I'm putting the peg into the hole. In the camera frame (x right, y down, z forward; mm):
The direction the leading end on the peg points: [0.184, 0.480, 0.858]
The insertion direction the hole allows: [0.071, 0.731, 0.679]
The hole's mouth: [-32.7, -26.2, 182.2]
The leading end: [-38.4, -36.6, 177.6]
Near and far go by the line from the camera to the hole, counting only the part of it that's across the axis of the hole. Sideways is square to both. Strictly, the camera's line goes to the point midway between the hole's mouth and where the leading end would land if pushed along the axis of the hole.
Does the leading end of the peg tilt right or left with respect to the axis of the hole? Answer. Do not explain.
Right
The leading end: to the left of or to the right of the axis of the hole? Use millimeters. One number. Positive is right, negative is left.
-3.8
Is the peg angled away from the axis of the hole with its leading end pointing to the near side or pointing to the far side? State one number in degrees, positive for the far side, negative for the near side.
15
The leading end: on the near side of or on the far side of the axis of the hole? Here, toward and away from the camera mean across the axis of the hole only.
Far side
